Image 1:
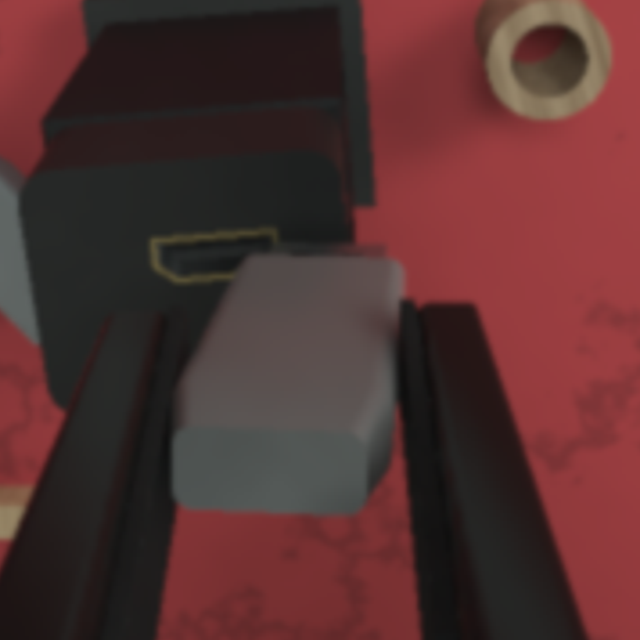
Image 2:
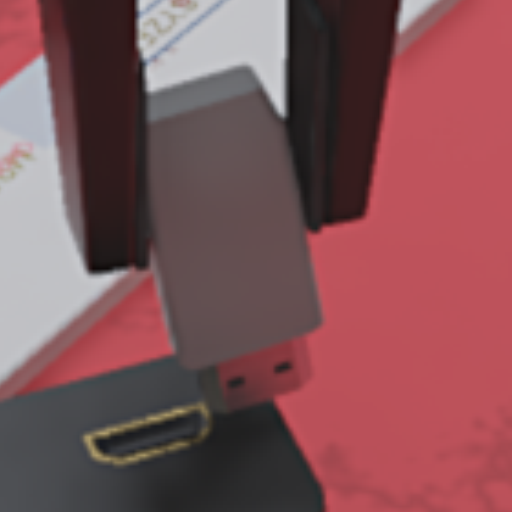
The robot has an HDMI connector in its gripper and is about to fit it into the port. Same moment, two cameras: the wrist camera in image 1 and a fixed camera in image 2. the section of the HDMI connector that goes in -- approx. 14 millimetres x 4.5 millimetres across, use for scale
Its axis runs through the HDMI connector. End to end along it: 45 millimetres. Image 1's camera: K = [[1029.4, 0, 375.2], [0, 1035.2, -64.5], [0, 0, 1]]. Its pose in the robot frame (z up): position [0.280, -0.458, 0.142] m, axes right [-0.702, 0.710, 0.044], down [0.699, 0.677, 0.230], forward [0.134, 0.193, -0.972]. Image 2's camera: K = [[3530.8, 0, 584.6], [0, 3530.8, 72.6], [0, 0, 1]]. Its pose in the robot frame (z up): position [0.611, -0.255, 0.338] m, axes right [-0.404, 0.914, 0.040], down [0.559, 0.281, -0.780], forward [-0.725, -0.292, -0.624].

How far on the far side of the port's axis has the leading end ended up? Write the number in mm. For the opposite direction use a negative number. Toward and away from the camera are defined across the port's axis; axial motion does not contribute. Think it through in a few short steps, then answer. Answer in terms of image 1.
Image 1: leading end at (330, 261), port at (216, 256)
Image 2: leading end at (260, 392), port at (151, 436)
Let g be the gap along the axis, d the offset away from image 1's camera, and s the offset to the right in image 1
s ≈ 14.1 mm
In image 1 it looks -1.7 mm out along the axis: 0.51 g + 0.85 d - 0.09 s = -1.7
In image 2 it looks 4.6 mm out along the axis: 0.71 g - 0.7 d + 0.09 s = 4.6
Solving: g = 2.6 mm, d = -2.1 mm
Answer: -2.1
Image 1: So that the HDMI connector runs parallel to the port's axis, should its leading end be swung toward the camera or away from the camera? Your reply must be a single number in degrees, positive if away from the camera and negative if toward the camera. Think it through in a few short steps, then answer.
If it were straight, the HDMI connector would be seen about 31° from end-on
It's seen about 22° from end-on
Its back end leans 31 - 22 = 9° toward the camera, so its leading end points away from the camera
Answer: -9
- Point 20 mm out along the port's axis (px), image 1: (196, 357)
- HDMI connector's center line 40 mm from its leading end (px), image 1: (278, 438)
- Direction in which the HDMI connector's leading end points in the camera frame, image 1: [0.07, -0.06, 1.00]
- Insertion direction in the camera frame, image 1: [-0.04, -0.23, 0.97]
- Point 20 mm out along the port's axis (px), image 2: (145, 318)
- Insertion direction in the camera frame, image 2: [-0.04, 0.78, 0.62]
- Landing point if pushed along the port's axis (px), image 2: (260, 408)
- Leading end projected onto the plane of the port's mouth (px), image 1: (330, 249)
